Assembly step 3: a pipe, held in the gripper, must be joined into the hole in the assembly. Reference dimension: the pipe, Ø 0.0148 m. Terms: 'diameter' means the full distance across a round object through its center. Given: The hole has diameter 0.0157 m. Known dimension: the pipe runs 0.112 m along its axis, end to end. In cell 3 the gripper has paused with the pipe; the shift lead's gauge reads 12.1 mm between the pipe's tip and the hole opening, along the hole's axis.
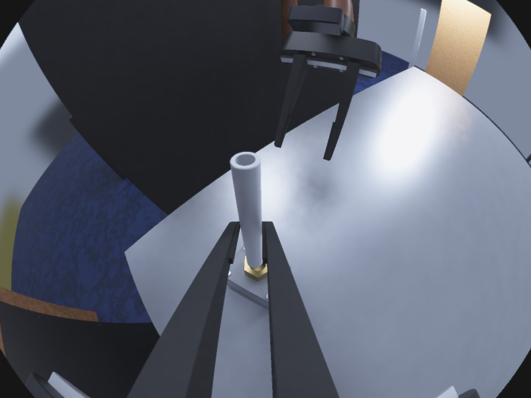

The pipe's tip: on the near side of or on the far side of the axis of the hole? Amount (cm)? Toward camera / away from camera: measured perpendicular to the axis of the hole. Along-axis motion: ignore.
Near side, 0.3 cm
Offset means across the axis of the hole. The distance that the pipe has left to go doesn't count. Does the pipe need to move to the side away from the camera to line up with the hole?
Yes
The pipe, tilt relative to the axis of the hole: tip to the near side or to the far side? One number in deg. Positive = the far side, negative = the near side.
0
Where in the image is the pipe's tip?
(254, 261)
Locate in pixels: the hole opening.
(257, 263)
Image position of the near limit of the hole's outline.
(258, 270)
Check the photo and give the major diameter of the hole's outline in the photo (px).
16 px
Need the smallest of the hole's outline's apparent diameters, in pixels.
14 px
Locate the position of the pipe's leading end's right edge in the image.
(262, 260)
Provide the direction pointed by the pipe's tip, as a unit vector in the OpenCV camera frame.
[0.00, 0.68, 0.73]
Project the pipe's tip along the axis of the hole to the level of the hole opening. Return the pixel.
(255, 265)
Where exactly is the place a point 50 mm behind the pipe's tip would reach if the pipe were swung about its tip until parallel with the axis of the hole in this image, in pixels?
(252, 232)
